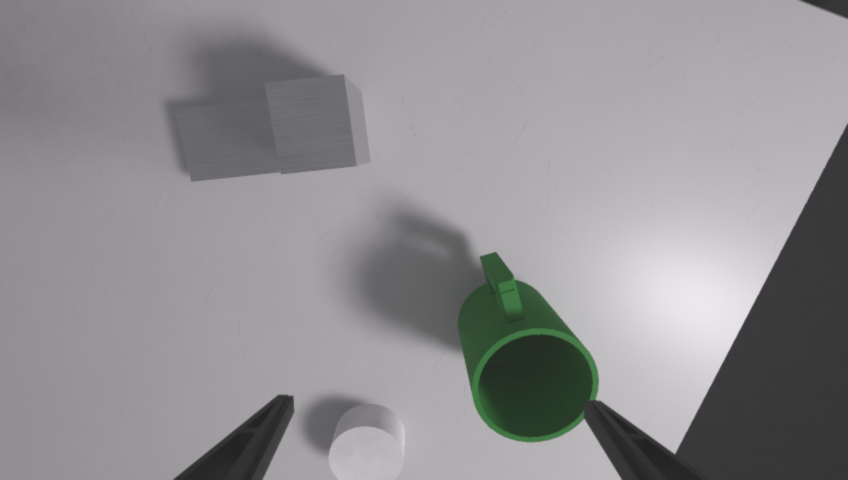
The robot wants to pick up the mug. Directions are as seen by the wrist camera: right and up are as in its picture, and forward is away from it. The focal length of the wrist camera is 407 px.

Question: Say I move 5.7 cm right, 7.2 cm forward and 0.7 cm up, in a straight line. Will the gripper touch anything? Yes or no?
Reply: No

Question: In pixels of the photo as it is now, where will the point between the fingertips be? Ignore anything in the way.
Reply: [547, 334]
